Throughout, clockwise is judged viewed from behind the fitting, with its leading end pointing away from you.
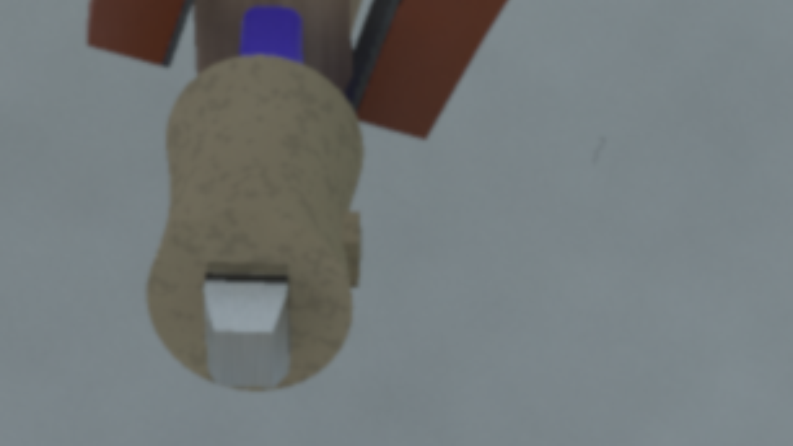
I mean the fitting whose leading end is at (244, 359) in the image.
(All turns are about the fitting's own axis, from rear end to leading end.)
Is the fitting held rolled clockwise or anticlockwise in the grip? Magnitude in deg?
Clockwise, 19°
